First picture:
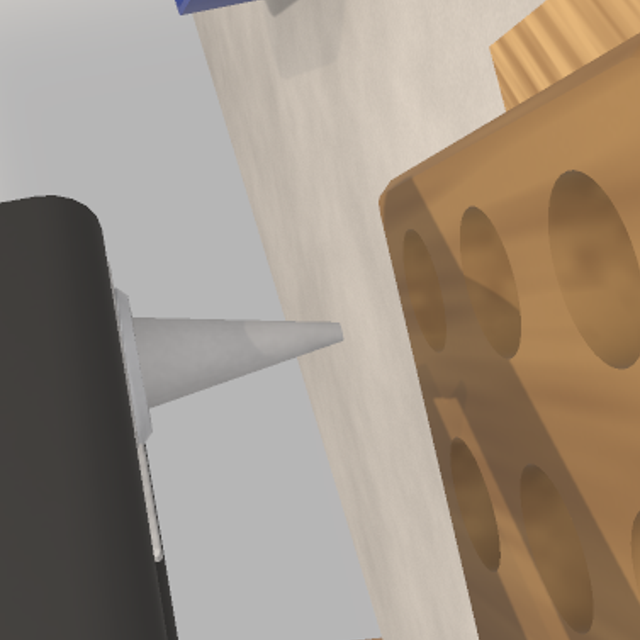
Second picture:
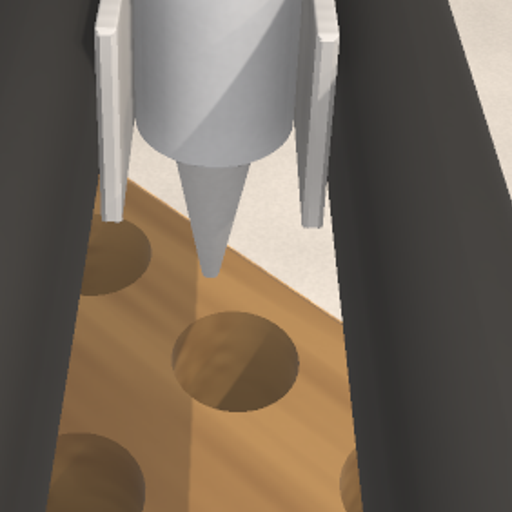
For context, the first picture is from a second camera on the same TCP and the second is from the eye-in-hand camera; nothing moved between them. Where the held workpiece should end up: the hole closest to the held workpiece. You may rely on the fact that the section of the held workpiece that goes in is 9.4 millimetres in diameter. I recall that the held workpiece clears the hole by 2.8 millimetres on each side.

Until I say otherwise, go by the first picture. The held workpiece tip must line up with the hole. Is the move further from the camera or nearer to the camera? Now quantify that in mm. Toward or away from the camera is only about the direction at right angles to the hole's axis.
2.0 mm nearer

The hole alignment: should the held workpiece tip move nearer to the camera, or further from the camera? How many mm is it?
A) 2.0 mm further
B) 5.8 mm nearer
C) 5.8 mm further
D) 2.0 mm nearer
D

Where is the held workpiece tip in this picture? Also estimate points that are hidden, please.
(340,331)

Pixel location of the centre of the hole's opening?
(488,281)

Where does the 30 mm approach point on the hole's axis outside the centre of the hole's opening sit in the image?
(179,330)

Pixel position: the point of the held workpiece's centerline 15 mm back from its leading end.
(191,354)

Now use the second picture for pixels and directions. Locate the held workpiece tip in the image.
(210,272)

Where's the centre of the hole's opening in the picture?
(235,359)

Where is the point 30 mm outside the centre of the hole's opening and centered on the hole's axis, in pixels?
(243,156)

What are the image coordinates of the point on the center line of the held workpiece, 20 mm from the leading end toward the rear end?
(214,126)

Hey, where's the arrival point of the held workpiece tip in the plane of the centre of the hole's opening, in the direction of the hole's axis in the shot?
(208,362)

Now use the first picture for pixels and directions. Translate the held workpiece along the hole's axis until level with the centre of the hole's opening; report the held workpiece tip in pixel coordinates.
(488,308)

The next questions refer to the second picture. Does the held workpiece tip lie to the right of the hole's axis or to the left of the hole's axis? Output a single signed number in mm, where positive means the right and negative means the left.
-3.1

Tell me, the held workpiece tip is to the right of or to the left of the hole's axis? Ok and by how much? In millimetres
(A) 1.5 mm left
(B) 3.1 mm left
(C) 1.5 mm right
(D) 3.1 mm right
B
